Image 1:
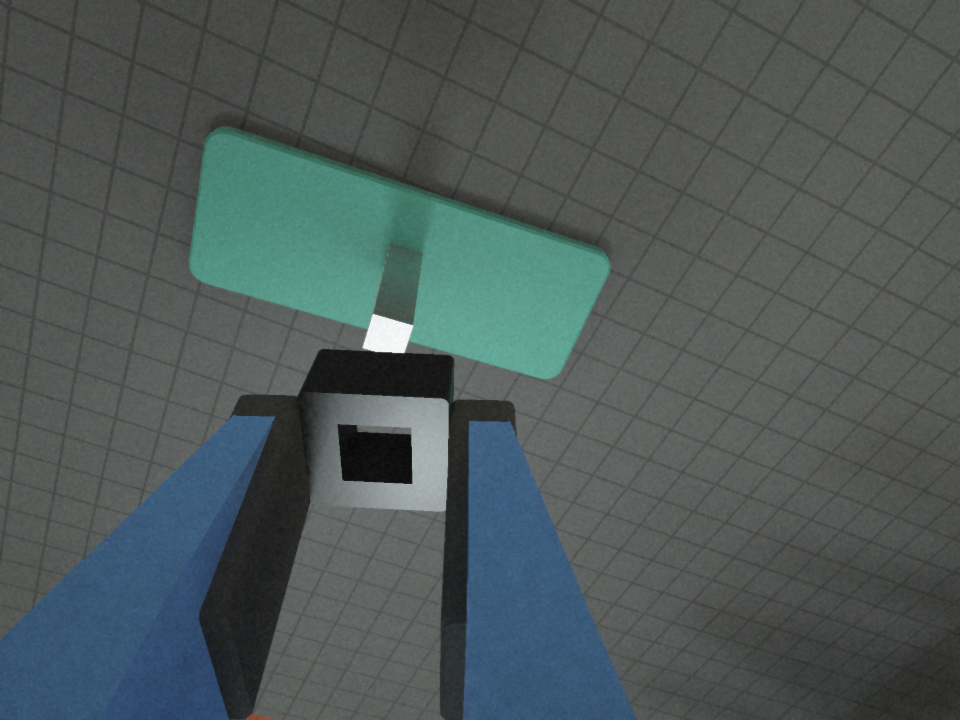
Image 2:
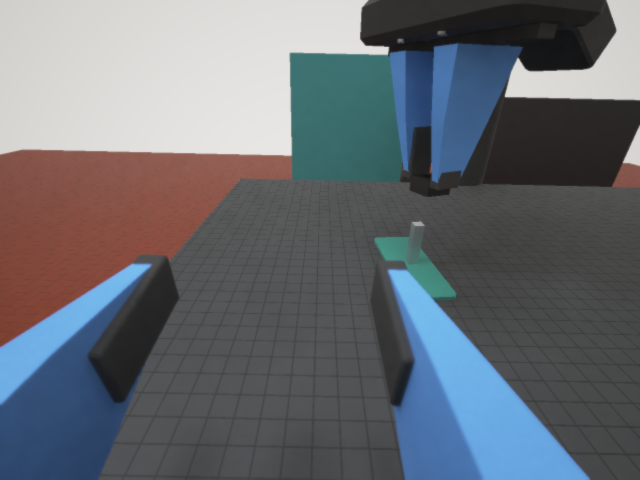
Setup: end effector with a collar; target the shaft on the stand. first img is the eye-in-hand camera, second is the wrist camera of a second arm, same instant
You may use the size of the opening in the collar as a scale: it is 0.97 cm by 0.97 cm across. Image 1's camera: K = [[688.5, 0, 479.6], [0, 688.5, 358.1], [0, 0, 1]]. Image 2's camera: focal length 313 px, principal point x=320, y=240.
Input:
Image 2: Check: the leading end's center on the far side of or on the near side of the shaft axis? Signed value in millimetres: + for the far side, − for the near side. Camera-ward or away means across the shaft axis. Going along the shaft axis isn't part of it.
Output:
-0.4

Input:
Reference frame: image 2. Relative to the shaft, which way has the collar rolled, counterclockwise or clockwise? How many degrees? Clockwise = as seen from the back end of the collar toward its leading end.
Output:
17° counterclockwise

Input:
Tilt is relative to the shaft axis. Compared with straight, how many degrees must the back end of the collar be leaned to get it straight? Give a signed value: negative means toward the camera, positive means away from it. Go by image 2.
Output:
-3°
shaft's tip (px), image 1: x=387, y=336
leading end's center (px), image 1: x=388, y=407
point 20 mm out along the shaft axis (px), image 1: x=375, y=401
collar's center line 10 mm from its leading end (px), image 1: x=377, y=449
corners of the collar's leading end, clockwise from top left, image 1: x=317, y=347, x=454, y=354, x=452, y=461, x=328, y=455
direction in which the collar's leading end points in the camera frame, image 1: [0.04, -0.52, 0.86]
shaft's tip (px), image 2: x=418, y=223
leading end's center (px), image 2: x=428, y=192
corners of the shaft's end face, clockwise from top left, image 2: x=411, y=221, x=421, y=221, x=425, y=225, x=415, y=225
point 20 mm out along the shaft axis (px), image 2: x=422, y=197
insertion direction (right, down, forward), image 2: [-0.02, 0.89, 0.45]
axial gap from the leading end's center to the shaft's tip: 24.3 mm
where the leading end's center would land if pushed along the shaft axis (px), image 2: x=422, y=224
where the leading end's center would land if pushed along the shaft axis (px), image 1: x=401, y=326

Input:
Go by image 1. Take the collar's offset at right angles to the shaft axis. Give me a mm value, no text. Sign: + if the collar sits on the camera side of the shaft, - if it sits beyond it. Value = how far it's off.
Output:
2.7

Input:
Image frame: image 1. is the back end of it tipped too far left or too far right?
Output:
left

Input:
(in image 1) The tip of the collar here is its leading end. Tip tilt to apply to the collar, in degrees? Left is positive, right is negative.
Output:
+3°
